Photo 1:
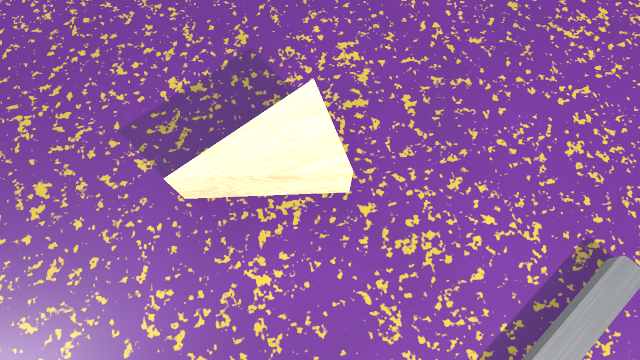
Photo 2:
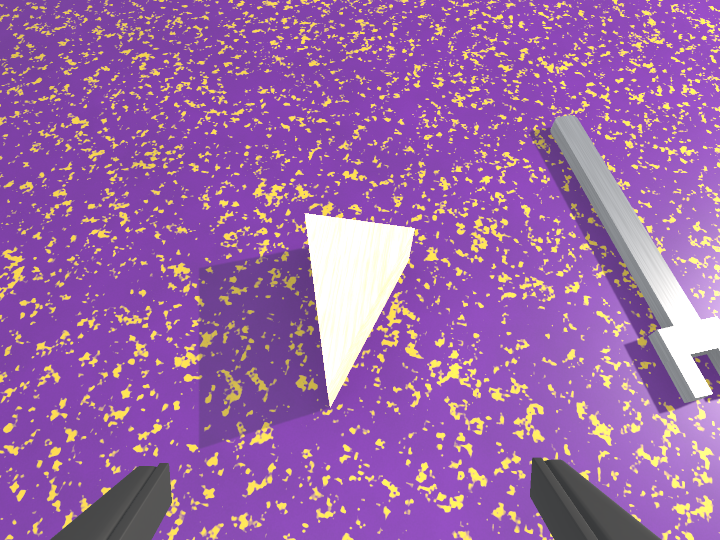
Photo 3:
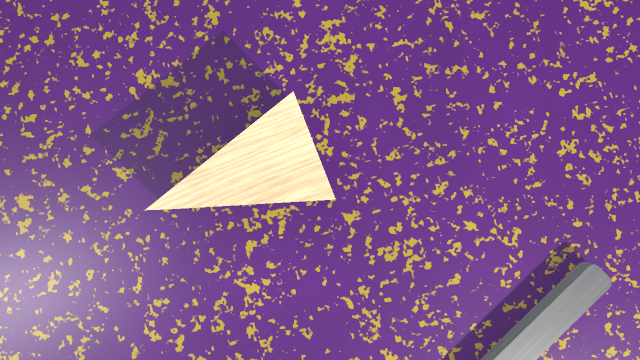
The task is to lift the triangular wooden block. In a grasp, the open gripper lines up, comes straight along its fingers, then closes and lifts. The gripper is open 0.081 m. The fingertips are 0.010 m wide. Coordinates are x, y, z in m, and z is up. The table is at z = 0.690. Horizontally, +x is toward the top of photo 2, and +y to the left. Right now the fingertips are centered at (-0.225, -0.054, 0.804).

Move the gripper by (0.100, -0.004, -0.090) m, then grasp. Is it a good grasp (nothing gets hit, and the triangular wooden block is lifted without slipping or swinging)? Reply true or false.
true
